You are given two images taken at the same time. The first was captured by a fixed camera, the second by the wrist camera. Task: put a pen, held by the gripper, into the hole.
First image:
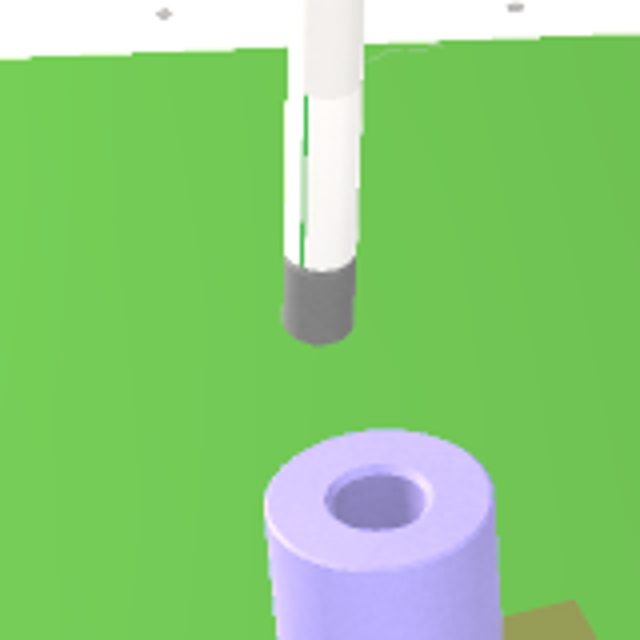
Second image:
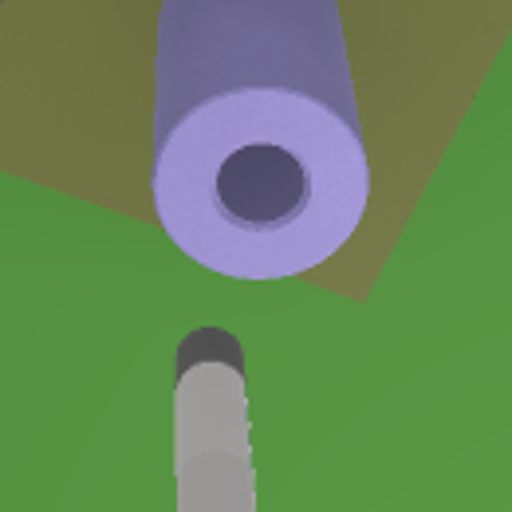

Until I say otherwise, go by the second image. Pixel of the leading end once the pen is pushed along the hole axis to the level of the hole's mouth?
[208, 307]
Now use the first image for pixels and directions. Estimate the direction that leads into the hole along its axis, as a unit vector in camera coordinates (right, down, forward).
[0.00, 0.73, 0.68]
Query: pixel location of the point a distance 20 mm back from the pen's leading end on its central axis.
[322, 177]
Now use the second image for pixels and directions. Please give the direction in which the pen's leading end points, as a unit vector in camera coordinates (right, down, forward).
[-0.06, -0.51, 0.86]
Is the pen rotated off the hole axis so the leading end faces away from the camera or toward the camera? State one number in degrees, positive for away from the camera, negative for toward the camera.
8
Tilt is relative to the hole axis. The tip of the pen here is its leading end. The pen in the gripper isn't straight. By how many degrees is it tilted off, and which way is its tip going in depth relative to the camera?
8°, tip away from the camera
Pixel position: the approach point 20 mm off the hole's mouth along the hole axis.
[267, 272]
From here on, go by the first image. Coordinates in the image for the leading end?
[318, 328]
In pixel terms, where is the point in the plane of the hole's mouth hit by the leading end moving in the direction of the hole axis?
[325, 410]
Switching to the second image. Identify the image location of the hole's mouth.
[260, 186]
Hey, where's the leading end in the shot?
[209, 354]
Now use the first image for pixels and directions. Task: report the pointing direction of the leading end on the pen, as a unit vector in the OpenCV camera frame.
[-0.11, 0.65, 0.75]
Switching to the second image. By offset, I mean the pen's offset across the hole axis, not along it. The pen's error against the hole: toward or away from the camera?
Away
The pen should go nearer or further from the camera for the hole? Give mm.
Nearer, 14.8 mm.
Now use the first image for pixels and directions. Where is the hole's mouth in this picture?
[379, 497]
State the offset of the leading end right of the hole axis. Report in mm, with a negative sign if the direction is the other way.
-4.8
